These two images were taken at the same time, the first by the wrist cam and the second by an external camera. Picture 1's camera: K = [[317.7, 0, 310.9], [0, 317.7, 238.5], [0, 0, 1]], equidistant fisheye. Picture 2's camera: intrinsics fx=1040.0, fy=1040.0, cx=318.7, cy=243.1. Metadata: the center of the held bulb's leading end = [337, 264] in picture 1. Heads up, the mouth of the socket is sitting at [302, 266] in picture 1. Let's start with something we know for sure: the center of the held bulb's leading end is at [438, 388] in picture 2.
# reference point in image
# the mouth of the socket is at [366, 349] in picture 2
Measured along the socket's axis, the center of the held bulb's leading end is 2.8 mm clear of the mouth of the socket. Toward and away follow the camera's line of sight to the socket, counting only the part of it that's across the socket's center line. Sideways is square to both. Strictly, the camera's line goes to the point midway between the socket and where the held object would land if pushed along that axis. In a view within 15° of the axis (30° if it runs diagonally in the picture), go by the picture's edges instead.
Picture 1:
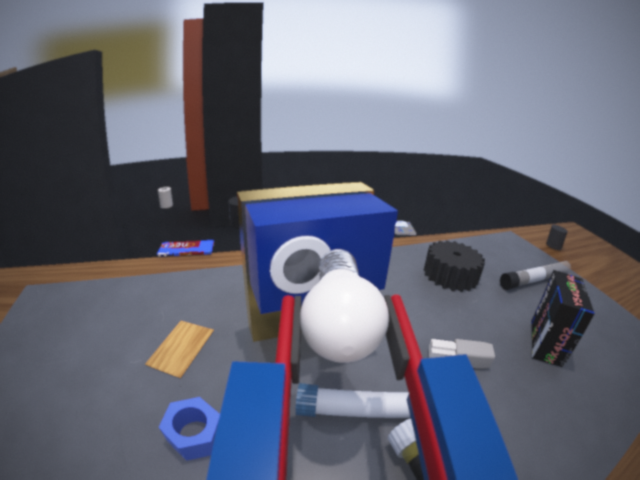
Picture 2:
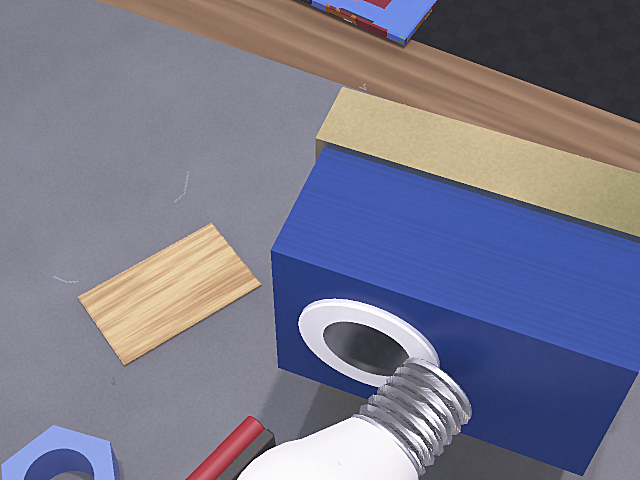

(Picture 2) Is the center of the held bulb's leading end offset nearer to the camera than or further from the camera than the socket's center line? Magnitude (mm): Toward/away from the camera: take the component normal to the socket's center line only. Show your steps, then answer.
Picture 2: leading end at [438, 388], socket at [366, 349]
Picture 1: leading end at [337, 264], socket at [302, 266]
Let g be the gap along the axis, d the offset away from picture 2's camera, and s the offset to the right in picture 2
s ≈ 15.6 mm
In picture 2 it looks 1.3 mm out along the axis: 0.88 g + 0.47 d - 0.02 s = 1.3
In picture 1 it looks 13.9 mm across the axis (right is positive): -0.57 d + 0.82 s = 13.9
Solving: g = 2.9 mm, d = -1.9 mm
Answer: 1.9 mm nearer
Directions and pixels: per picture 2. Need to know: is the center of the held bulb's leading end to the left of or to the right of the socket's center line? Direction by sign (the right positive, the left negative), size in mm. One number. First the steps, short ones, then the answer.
Leading end at [438, 388], socket at [366, 349]
Gap along the axis ≈ 2.8 mm
Pushed straight in, it lands at [443, 376]
Its miss has a component of 81.1 px to the right
Scale that way ≈ 5.21 px/mm
Offset = 81.1 / 5.21 = 15.6 mm
Answer: +15.6
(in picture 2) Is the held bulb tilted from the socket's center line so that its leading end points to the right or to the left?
Right
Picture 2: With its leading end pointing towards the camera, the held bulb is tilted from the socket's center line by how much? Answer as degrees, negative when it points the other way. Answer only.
+4
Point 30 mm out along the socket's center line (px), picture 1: [328, 307]
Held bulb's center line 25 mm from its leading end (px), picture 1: [341, 298]
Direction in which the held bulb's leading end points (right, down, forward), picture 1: [0.00, -0.46, 0.89]
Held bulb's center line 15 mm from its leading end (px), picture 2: [388, 443]
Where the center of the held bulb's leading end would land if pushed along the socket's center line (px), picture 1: [334, 261]
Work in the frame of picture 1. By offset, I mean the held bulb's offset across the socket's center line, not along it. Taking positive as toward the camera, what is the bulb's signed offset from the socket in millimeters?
-8.4 mm
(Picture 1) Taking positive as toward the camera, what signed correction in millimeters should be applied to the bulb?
+8.4 mm
